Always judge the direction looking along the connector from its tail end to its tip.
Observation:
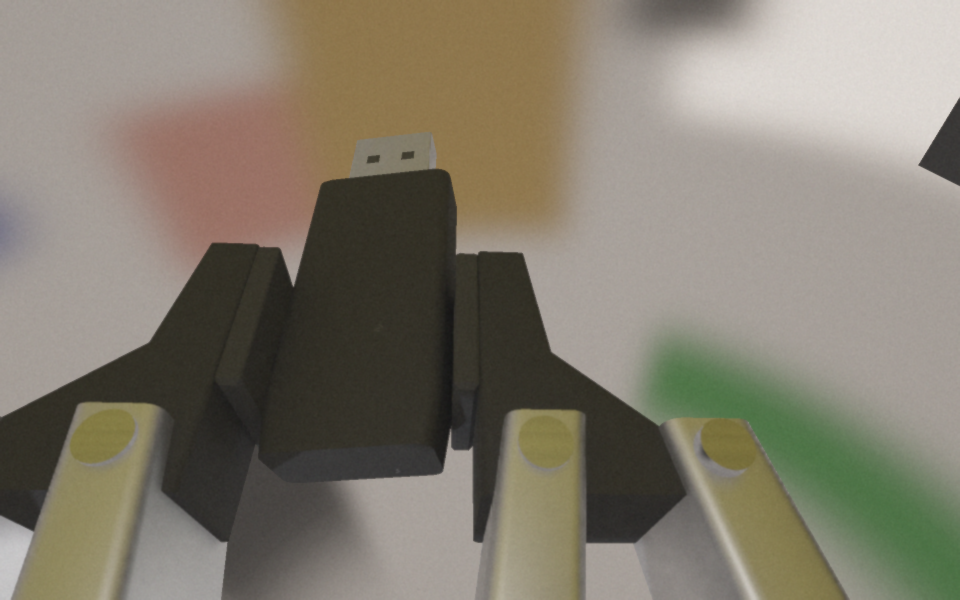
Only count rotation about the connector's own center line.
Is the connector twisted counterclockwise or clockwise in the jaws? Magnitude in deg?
counterclockwise, 11°

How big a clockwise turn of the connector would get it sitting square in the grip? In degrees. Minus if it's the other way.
+11
